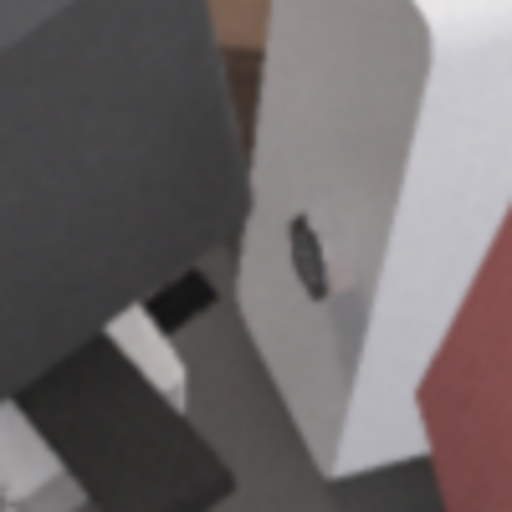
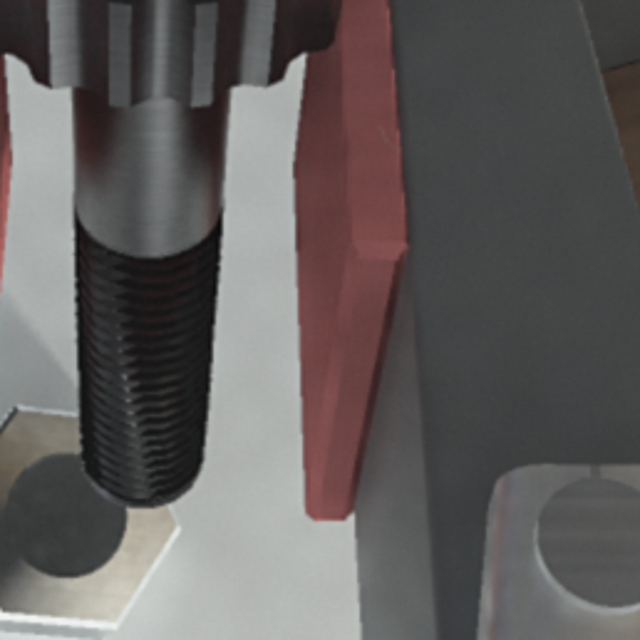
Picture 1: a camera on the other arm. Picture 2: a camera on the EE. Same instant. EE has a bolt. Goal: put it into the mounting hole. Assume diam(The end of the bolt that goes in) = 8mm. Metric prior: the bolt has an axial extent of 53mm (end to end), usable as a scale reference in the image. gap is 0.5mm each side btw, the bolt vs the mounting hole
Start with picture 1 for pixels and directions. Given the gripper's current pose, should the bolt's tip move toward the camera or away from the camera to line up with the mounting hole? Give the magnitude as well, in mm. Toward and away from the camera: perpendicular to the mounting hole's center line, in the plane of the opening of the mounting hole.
Toward, 0.2 mm

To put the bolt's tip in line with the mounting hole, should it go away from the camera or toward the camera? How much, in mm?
Toward, 0.2 mm

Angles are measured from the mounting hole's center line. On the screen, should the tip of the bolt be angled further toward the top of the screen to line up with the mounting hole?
No

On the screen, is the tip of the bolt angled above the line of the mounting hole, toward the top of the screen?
Yes

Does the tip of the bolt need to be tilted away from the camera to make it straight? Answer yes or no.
yes

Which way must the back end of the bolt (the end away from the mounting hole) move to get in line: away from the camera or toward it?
Toward it
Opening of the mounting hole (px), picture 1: (307, 257)
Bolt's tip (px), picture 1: (206, 282)
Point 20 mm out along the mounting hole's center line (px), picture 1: (196, 285)
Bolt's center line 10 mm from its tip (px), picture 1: (159, 317)
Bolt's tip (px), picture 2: (142, 454)
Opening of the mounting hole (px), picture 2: (66, 514)
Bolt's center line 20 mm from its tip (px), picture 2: (147, 276)
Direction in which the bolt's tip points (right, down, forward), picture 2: [-0.08, 0.65, 0.76]
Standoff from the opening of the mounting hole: 18.1 mm
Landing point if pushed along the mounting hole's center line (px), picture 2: (69, 513)
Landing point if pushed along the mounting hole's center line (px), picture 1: (306, 257)

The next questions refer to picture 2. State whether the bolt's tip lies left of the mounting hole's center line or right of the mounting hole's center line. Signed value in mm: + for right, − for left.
0.2
